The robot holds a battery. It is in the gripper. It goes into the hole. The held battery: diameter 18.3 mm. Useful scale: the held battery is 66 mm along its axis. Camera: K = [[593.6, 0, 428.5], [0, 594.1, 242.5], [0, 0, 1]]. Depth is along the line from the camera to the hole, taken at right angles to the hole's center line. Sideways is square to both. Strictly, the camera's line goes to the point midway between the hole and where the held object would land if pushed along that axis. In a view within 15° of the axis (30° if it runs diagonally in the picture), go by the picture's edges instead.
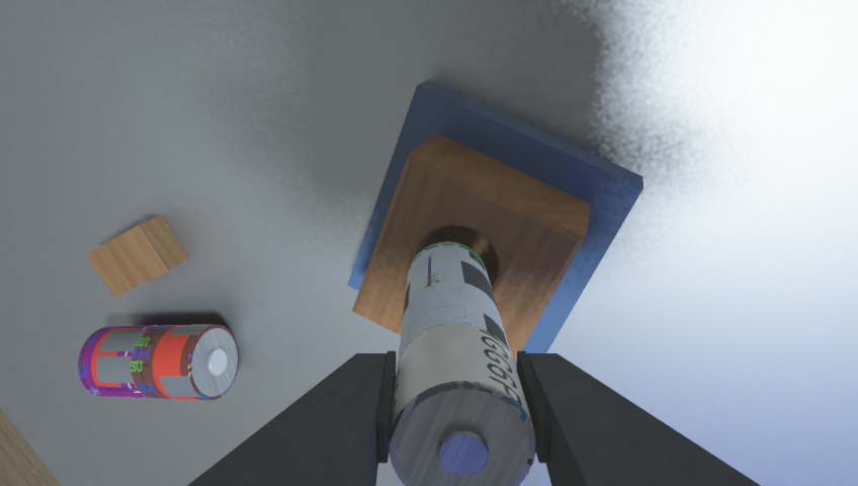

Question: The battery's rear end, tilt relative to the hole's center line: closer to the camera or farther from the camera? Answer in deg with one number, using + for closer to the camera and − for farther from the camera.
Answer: 15
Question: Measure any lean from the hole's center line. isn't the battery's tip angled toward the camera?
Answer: no
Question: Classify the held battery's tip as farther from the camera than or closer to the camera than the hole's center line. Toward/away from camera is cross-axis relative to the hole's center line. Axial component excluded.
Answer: farther
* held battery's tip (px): [447, 279]
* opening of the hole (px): [457, 264]
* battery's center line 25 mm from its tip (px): [451, 322]
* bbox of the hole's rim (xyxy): [418, 226, 497, 300]
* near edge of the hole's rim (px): [476, 233]
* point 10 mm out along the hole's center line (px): [446, 283]
